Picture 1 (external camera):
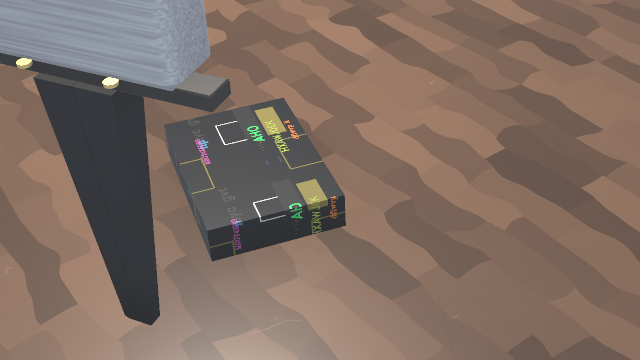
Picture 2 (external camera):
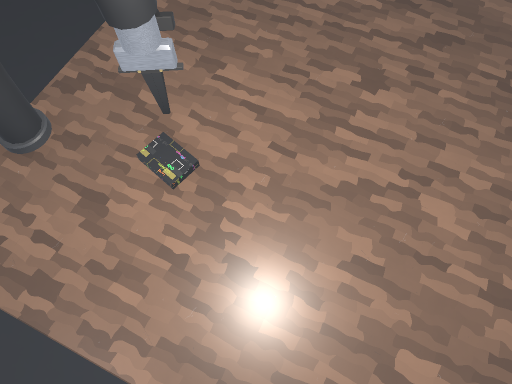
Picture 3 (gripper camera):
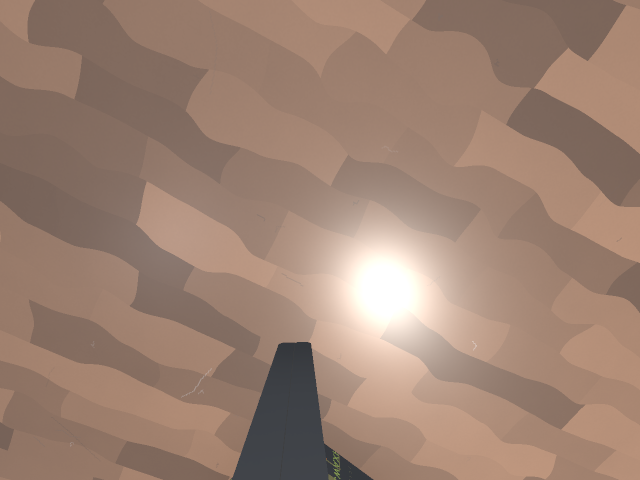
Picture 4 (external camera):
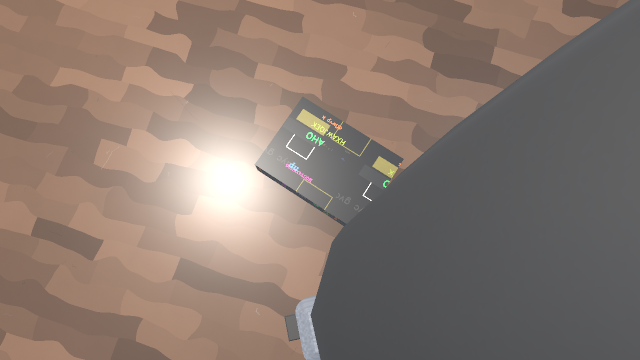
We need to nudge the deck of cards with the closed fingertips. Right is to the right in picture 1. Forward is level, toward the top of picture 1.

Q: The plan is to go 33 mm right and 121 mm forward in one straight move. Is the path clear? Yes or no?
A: No
